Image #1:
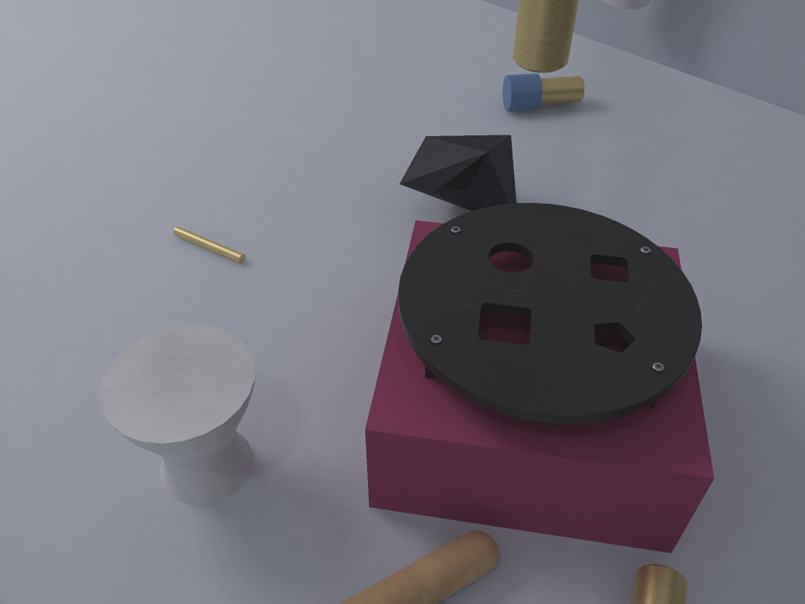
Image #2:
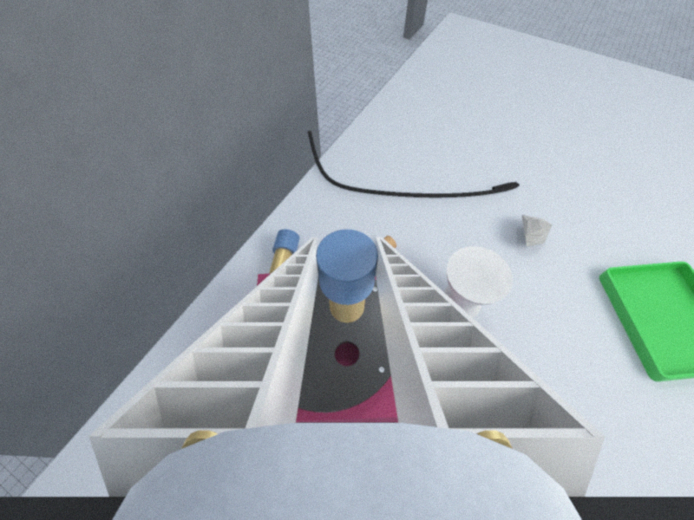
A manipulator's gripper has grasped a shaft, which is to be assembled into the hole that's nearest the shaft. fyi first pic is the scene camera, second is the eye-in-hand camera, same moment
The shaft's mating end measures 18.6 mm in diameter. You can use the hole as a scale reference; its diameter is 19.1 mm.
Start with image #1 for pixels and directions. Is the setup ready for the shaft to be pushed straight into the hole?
Yes. It's lined up and straight, so guide it straight in.
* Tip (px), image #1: [539, 61]
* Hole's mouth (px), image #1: [511, 257]
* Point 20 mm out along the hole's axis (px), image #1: [516, 219]
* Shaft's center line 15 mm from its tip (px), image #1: [546, 17]
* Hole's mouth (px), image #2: [346, 353]
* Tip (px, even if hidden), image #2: [347, 307]
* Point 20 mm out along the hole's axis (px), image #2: [346, 345]
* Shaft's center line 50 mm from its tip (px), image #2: [347, 261]
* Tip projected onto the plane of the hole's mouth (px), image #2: [346, 353]
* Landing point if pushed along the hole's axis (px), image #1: [511, 257]
